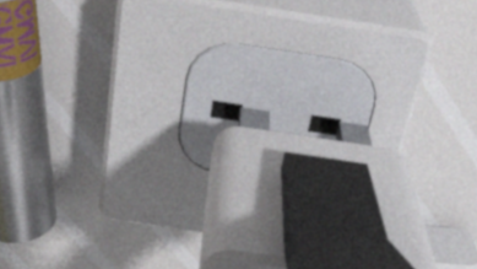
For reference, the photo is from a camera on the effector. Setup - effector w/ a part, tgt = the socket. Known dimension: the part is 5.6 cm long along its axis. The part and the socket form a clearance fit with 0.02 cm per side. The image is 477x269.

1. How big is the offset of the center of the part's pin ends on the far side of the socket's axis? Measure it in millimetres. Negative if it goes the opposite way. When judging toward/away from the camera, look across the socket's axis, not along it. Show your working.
Leading end at [302, 123], socket at [275, 118]
Gap along the axis ≈ 0.2 mm
Pushed straight in, it lands at [302, 122]
Its miss has a component of 5.9 px away from the camera
Scale that way ≈ 3.87 px/mm
Offset = 5.9 / 3.87 = 1.5 mm
Final answer: 1.5

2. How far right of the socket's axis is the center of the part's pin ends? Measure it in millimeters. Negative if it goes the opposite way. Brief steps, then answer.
Leading end at [302, 123], socket at [275, 118]
Gap along the axis ≈ 0.2 mm
Pushed straight in, it lands at [302, 122]
Its miss has a component of 27.0 px right
Scale that way ≈ 4.52 px/mm
Offset = 27.0 / 4.52 = 6.0 mm
Final answer: 6.0

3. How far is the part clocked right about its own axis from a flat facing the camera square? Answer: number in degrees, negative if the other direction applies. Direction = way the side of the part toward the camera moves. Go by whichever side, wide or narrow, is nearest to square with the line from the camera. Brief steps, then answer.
Across its leading end, its midline runs from [239, 113] to [365, 132]
Square to the camera, that would run from [239, 128] to [367, 117]
So it's rolled about 15° right
Final answer: 15
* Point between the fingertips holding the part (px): [312, 213]
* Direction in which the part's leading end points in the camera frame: [0.02, -0.45, 0.89]
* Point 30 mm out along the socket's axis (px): [277, 201]
